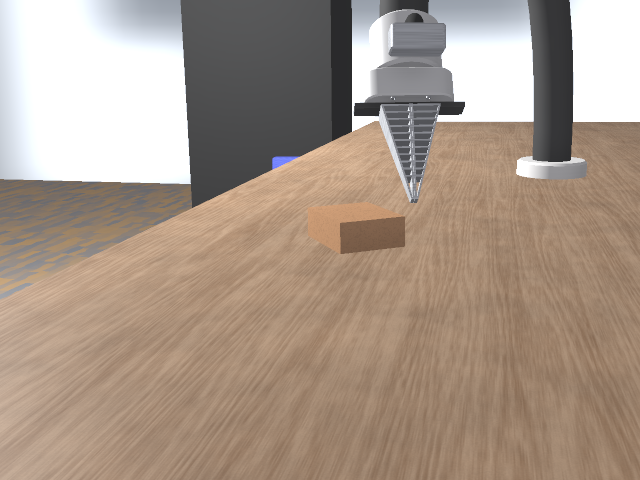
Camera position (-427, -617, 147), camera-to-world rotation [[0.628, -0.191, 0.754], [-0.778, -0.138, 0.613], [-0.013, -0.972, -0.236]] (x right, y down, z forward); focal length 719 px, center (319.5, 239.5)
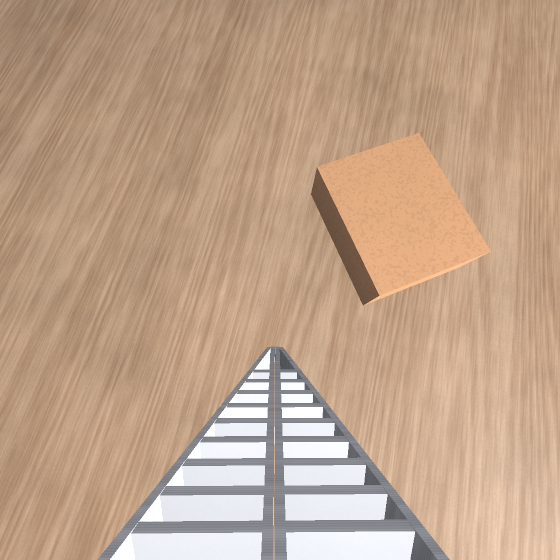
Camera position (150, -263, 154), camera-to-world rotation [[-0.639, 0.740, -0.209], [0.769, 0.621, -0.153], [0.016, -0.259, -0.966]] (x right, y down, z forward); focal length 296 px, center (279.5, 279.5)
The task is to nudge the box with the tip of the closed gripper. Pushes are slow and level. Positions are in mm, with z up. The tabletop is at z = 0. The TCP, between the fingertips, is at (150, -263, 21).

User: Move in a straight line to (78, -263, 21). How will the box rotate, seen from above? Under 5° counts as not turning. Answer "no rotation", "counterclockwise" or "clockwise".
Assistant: no rotation
